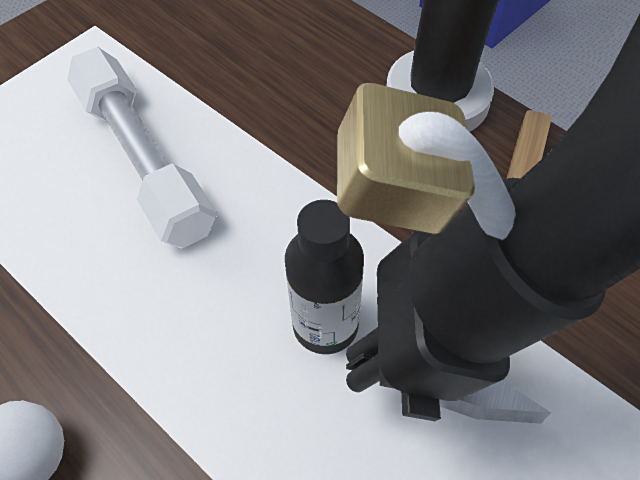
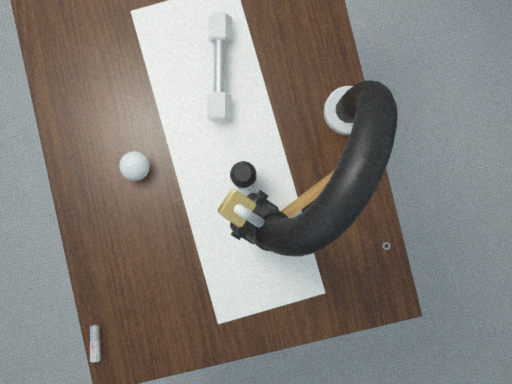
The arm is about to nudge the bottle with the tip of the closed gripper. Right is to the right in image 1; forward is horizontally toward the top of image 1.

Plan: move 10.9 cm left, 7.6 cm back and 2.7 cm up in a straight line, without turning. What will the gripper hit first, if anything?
Nothing
